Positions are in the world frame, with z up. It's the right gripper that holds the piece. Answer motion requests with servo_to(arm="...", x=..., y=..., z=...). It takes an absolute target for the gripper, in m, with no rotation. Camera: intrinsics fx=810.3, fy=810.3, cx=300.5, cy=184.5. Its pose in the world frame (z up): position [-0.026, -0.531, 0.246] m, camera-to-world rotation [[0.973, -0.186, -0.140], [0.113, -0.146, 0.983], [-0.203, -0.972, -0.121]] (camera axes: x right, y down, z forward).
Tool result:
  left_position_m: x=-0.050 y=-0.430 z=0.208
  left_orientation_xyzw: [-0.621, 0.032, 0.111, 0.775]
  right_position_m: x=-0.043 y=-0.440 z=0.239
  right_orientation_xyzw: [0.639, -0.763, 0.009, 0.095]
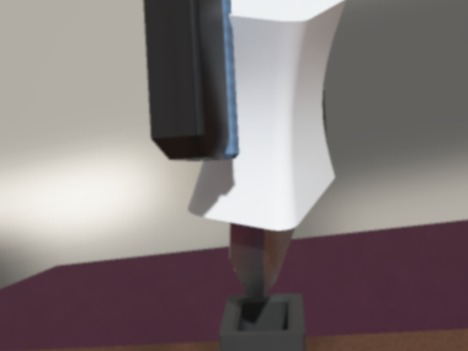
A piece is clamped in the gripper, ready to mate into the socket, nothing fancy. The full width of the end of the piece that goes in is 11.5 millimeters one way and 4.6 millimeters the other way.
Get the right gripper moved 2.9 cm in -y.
servo_to(arm="right", x=-0.043, y=-0.469, z=0.239)
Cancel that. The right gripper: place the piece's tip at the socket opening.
servo_to(arm="right", x=-0.044, y=-0.439, z=0.236)
